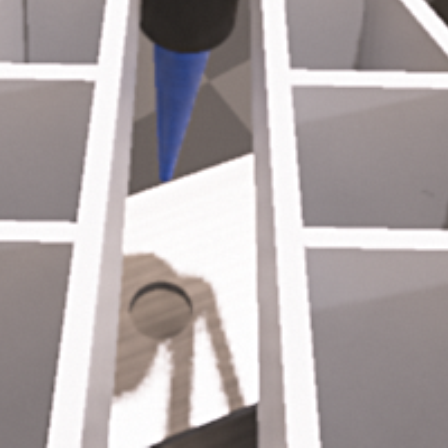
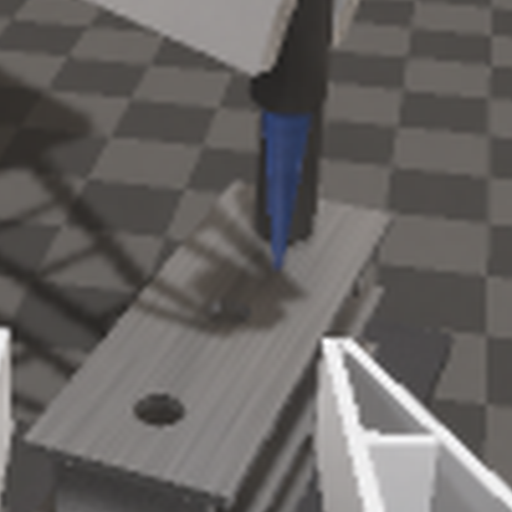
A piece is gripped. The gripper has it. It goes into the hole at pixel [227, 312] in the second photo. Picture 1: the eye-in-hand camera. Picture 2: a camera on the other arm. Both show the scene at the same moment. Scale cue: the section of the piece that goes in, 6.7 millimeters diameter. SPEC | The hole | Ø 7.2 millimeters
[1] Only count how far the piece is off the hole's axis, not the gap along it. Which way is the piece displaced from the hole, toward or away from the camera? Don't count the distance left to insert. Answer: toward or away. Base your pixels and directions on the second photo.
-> toward
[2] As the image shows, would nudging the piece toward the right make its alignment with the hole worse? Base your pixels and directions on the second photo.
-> Yes
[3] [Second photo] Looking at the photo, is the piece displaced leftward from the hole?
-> No
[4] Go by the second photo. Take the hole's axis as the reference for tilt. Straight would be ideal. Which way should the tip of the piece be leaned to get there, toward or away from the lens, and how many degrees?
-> Toward the lens, 4.8°
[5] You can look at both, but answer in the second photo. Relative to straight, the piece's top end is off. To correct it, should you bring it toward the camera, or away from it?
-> away
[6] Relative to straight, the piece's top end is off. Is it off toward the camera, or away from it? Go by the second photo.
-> toward
